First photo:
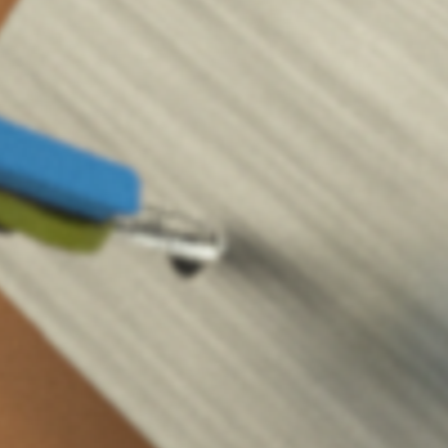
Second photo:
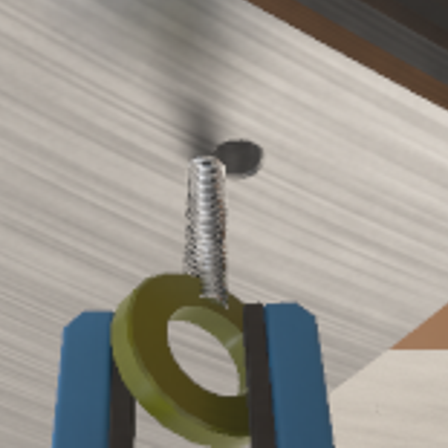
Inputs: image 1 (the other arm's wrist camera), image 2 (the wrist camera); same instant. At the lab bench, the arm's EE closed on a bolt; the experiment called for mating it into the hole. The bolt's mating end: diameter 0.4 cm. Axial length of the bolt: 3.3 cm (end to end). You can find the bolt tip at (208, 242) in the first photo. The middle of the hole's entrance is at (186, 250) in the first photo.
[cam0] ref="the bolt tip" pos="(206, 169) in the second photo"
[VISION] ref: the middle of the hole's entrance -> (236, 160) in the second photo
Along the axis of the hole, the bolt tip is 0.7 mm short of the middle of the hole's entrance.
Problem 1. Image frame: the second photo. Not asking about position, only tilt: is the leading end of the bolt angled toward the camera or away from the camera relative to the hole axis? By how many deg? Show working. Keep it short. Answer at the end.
If it were straight, the bolt would be seen about 43° from end-on
It's seen about 40° from end-on
Its back end leans 43 - 40 = 3° toward the camera, so its leading end points away from the camera
=> Away, 3°
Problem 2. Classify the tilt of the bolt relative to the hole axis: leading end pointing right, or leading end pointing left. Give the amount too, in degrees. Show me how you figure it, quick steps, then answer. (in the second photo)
Leading end at (206, 169)
30 mm back along its center line: (203, 402)
If it were straight, that would be at (218, 414)
The difference has a component of 14.2 px left
At about 12.86 px/mm, that's 14.2 / 12.86 = 1.1 mm
Its back end leans asin(1.1 / 30) = 2° that way, so its leading end points right
=> Right, 2°
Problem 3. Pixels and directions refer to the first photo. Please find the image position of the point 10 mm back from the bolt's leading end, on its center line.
(138, 222)
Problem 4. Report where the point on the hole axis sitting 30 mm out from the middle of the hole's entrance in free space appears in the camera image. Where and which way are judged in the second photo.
(258, 402)
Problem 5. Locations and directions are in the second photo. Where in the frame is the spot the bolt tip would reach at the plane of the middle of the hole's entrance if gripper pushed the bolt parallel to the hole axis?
(205, 165)
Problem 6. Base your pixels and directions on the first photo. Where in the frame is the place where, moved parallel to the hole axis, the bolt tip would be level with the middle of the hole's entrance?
(212, 244)
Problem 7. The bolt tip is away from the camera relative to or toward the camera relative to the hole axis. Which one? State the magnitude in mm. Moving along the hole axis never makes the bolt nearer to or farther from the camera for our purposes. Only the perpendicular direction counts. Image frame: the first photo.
Toward, 2.8 mm
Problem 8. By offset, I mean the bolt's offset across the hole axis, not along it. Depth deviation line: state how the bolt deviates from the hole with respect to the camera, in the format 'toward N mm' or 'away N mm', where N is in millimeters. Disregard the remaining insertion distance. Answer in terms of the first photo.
toward 2.8 mm
